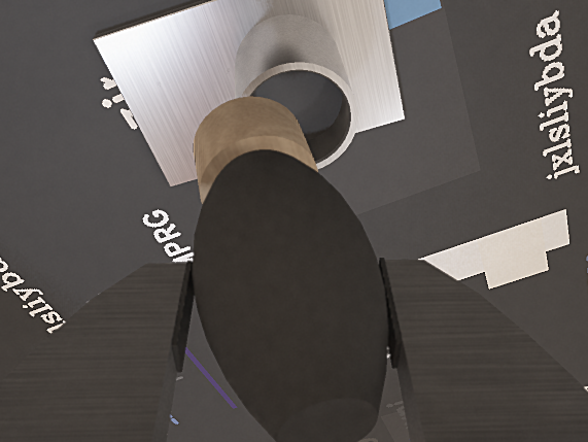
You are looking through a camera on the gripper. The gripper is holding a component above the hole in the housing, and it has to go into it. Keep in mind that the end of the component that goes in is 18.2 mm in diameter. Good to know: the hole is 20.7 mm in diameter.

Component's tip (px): [248, 144]
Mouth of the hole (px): [297, 121]
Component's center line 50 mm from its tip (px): [320, 402]
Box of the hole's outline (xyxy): [244, 72, 348, 166]
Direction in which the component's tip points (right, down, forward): [-0.22, -0.67, 0.71]
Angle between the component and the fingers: 11°
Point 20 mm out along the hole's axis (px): [306, 178]
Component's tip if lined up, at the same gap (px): [305, 174]
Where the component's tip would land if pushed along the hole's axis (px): [246, 93]
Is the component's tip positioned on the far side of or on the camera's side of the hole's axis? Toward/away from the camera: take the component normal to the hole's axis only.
Camera's side
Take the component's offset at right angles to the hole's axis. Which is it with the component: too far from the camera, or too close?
Too close to the camera, 7.1 mm.
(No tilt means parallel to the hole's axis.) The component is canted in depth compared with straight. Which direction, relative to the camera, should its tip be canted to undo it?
Away from the camera
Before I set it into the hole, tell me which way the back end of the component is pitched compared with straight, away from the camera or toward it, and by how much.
Away from the camera by 3°
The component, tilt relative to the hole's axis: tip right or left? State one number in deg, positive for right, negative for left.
-7
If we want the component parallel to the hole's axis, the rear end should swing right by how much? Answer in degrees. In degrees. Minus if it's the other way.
-7
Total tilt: 8°
